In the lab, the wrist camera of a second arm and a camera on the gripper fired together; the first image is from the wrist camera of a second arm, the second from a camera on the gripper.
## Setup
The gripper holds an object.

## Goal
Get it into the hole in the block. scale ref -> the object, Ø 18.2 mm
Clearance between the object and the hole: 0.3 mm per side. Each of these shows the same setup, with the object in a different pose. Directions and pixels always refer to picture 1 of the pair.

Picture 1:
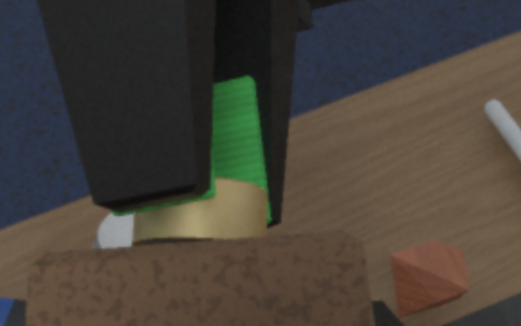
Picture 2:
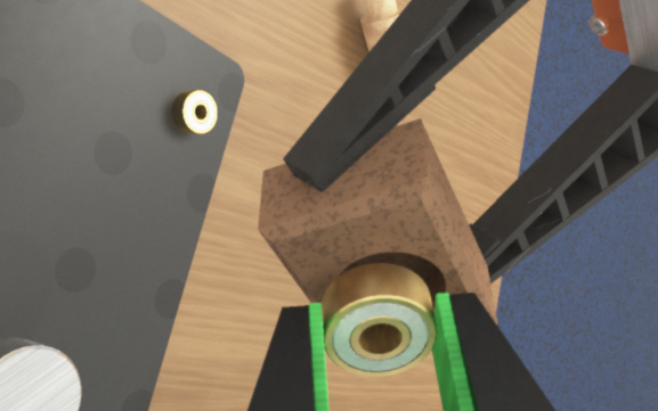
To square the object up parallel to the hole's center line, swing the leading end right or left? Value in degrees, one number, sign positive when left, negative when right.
-6

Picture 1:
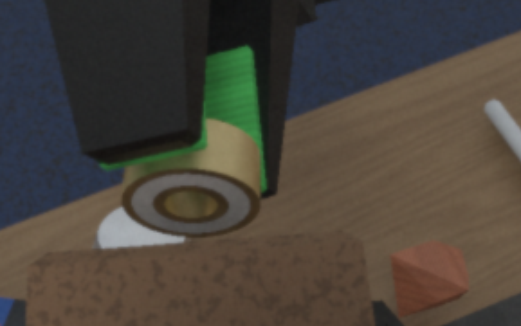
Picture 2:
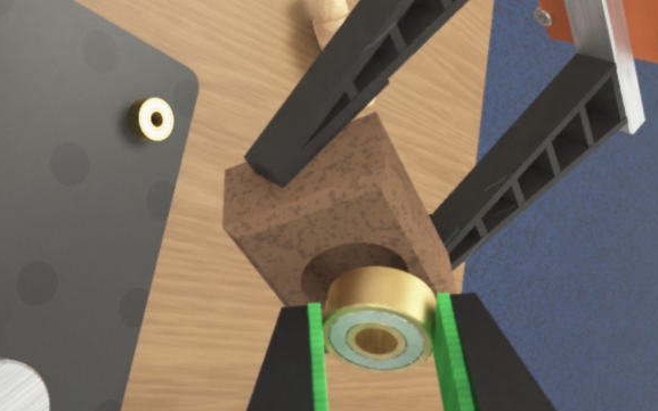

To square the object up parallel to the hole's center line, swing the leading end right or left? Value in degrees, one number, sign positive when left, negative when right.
-5

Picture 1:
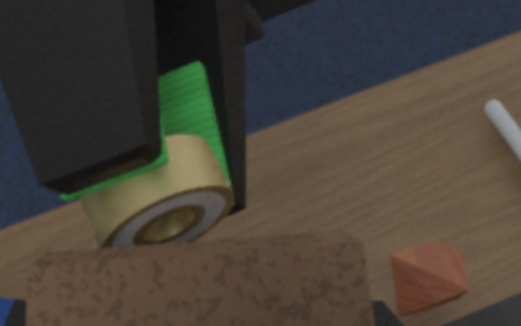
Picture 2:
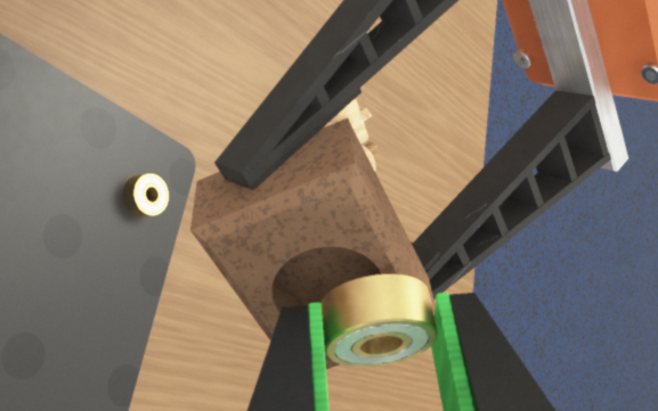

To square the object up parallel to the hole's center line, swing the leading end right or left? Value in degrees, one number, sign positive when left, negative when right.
20

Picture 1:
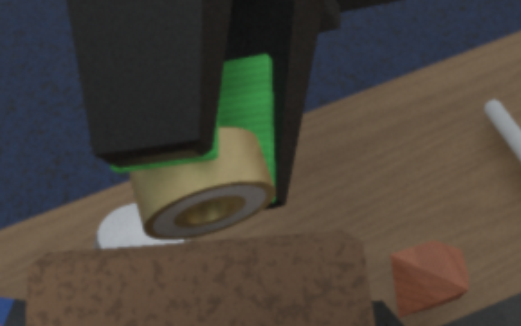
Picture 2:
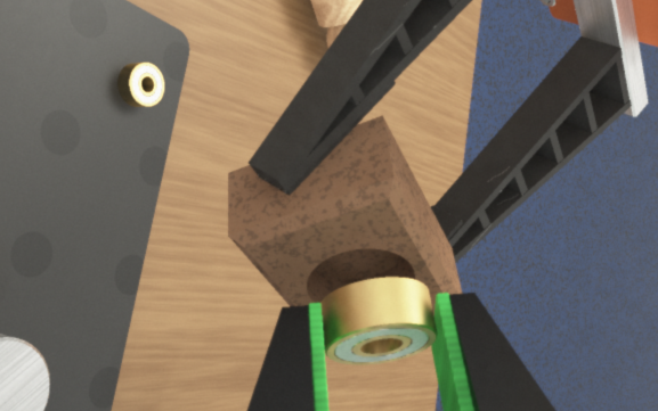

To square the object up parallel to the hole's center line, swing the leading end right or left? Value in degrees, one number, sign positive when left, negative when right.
13

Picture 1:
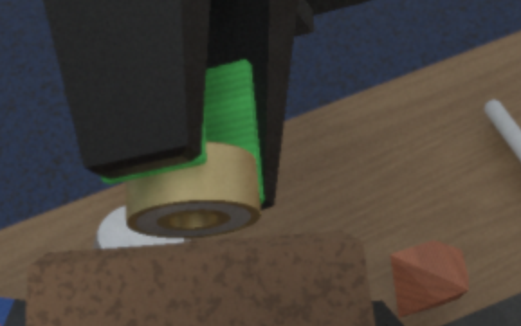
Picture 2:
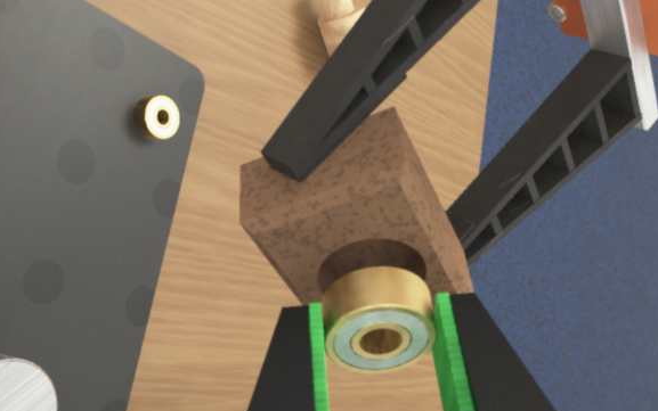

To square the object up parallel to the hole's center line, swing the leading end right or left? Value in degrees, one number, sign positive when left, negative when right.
0

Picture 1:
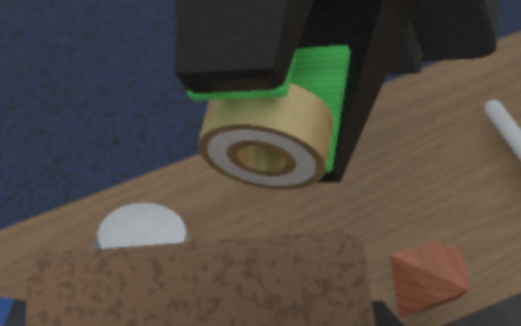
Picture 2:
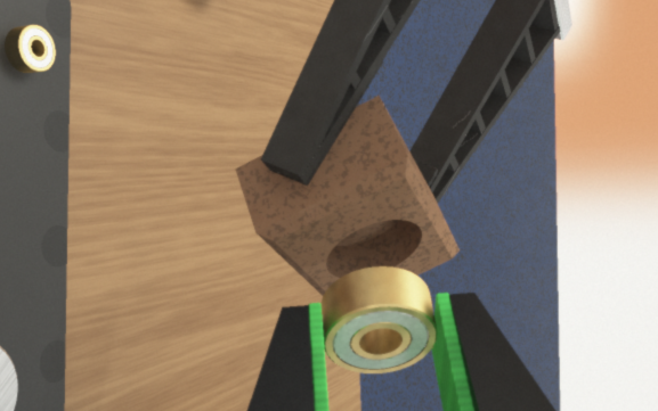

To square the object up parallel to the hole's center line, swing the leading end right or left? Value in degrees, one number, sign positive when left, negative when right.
-16
